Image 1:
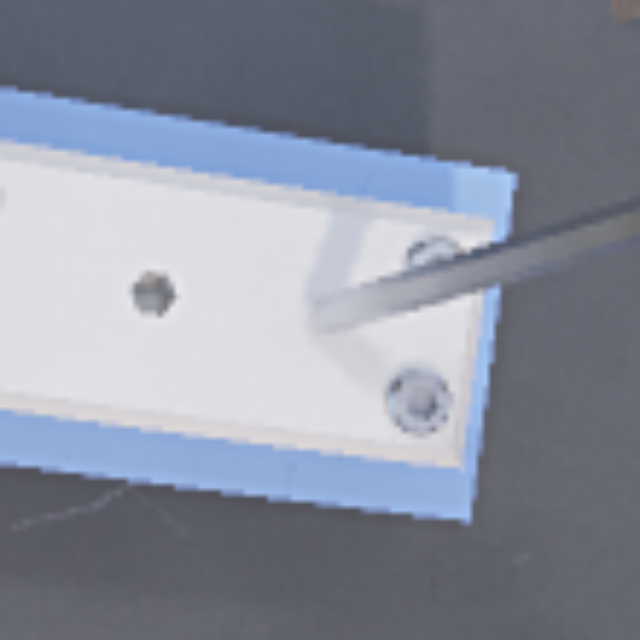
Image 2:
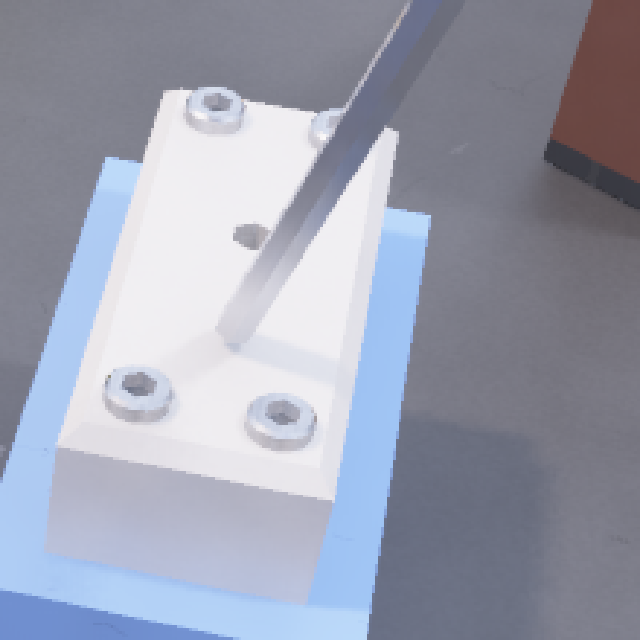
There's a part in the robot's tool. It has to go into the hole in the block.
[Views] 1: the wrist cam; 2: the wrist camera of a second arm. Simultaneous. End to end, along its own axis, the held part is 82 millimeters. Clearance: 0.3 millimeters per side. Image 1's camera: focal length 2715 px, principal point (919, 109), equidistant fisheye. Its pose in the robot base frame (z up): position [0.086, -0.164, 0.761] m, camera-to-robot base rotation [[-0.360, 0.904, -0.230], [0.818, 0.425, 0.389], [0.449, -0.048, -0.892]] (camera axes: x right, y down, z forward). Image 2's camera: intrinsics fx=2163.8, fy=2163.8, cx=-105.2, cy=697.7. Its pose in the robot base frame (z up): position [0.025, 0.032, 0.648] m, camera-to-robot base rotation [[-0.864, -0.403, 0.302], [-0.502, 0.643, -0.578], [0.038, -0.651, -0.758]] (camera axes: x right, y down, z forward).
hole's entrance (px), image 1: (153, 293)
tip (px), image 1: (323, 316)
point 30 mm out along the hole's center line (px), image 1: (225, 300)
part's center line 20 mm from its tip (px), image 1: (450, 278)
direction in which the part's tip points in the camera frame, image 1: [-0.69, 0.22, 0.69]
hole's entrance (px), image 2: (253, 236)
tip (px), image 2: (233, 329)
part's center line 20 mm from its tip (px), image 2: (317, 193)
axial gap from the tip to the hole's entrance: 0.001 m
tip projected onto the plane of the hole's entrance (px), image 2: (230, 341)
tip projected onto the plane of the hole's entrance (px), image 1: (319, 316)
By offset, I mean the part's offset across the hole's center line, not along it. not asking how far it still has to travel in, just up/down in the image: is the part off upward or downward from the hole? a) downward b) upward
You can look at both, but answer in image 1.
a
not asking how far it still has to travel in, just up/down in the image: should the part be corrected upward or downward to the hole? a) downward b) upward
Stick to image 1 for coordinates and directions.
b
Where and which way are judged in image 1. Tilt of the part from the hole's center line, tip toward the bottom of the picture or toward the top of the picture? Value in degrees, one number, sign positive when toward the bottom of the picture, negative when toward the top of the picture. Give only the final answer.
+10.3
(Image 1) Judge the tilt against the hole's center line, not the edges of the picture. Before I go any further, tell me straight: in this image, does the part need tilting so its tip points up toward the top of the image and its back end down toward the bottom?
Yes
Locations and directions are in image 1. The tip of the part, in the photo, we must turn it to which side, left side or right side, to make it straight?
right
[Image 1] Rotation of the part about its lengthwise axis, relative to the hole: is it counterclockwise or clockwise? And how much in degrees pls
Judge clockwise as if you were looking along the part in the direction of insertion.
Can't tell exactly from this view: probably between 18.0° clockwise and 11.0° counterclockwise. A closer look or another angle would help.
